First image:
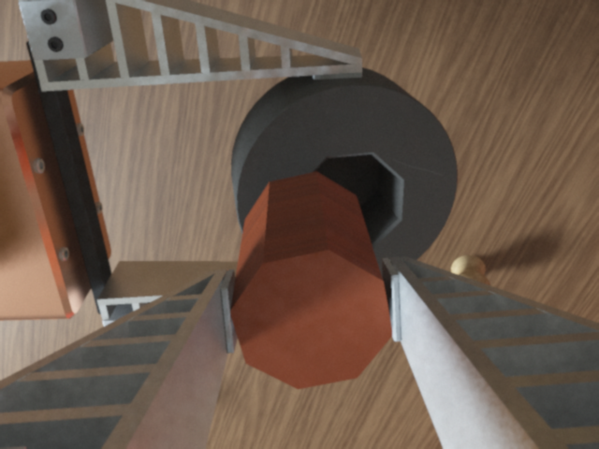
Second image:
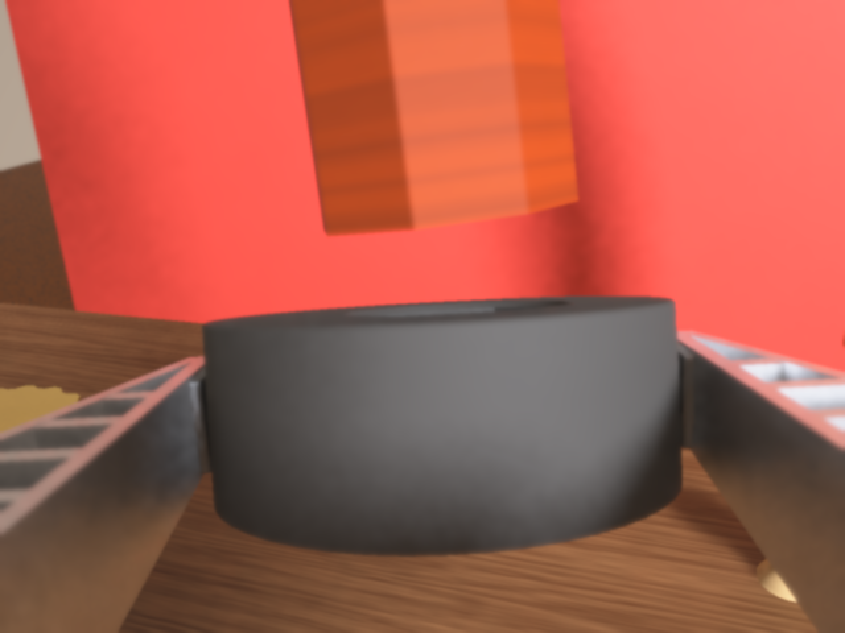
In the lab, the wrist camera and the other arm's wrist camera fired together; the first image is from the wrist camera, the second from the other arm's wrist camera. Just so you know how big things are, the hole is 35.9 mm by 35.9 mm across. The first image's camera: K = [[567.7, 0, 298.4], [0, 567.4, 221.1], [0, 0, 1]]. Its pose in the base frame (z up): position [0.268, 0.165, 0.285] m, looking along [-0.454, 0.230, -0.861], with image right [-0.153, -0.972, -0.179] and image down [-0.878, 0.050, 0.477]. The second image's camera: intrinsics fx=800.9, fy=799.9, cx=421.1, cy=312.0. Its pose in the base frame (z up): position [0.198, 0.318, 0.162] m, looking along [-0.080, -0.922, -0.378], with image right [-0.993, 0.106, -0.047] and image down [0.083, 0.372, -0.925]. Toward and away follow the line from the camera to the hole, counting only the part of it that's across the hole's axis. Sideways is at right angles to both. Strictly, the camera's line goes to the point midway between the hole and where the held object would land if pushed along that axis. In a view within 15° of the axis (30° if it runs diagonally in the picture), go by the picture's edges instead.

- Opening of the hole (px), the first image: [349, 206]
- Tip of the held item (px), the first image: [305, 228]
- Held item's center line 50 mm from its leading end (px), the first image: [311, 315]
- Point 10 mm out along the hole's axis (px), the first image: [357, 219]
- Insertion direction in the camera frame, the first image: [-0.16, -0.46, 0.88]
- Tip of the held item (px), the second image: [445, 216]
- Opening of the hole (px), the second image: [456, 307]
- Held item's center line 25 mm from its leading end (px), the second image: [423, 40]
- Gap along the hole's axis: 14 mm
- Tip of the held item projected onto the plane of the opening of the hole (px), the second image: [450, 313]
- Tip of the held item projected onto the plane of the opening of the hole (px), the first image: [298, 208]
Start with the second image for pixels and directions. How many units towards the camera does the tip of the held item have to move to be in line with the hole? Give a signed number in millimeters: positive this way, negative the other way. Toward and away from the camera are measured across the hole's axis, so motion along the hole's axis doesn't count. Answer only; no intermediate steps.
-18
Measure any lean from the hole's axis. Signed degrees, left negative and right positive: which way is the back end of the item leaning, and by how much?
-4°
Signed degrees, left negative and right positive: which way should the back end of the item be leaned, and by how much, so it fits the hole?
+4°
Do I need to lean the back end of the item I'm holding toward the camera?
No.
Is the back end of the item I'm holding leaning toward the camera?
Yes.
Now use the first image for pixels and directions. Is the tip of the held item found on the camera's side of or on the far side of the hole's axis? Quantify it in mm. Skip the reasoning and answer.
Camera's side, 7 mm
